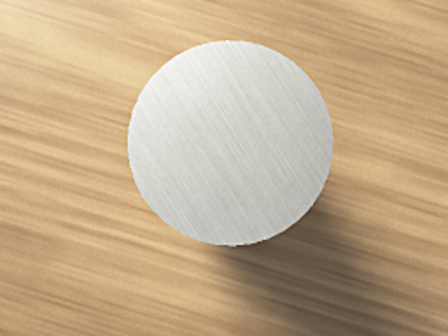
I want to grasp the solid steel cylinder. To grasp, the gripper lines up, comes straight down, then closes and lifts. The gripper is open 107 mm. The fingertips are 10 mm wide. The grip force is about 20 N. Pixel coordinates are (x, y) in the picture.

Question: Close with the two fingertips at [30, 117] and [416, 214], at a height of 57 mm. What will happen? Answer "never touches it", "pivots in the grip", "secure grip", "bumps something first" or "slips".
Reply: slips
